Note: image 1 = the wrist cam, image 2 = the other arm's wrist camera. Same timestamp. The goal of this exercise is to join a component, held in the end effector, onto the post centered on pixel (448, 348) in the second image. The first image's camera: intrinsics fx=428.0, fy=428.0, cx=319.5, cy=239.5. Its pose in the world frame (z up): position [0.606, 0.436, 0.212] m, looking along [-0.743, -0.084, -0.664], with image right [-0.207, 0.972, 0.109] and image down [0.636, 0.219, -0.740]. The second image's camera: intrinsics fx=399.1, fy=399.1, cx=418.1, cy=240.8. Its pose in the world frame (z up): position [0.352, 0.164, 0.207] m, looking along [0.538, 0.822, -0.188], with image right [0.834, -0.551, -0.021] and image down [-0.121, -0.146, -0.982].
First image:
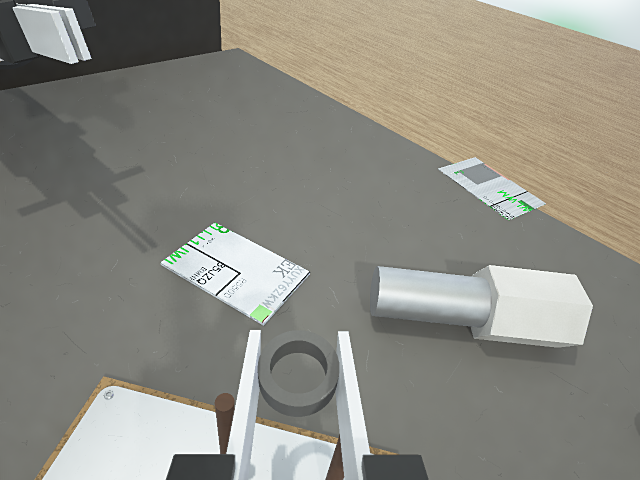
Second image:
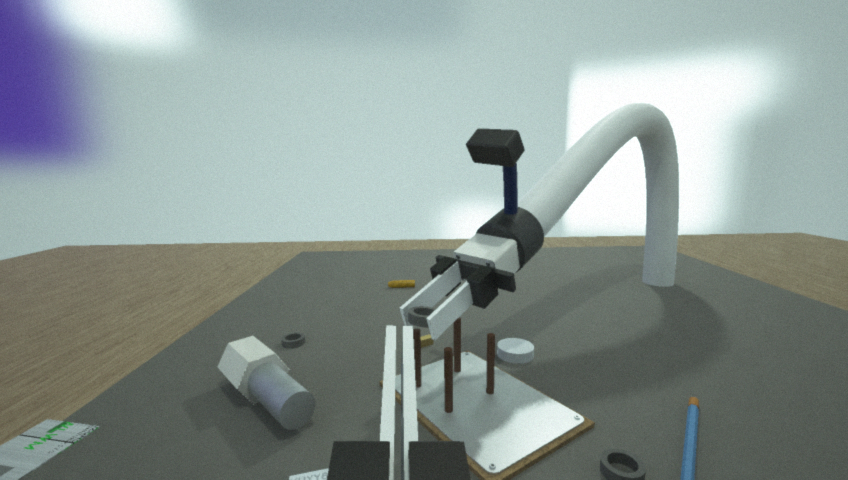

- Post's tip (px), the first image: [224, 402]
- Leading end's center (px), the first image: [298, 377]
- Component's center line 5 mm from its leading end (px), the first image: [298, 370]
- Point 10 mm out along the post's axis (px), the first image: [223, 387]
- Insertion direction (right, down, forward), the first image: [-0.11, 0.74, 0.66]
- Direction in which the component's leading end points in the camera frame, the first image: [-0.06, 0.69, 0.72]
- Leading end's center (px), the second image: [423, 321]
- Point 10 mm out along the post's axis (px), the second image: [448, 337]
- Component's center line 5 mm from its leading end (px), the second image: [424, 315]
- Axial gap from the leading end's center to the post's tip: 17.1 mm
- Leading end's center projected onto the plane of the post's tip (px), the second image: [424, 340]
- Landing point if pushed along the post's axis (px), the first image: [294, 401]

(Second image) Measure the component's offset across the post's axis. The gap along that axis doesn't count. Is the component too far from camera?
Yes

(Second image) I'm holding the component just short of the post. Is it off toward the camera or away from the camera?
It's off away from the camera.

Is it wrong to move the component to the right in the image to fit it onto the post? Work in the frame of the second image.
No
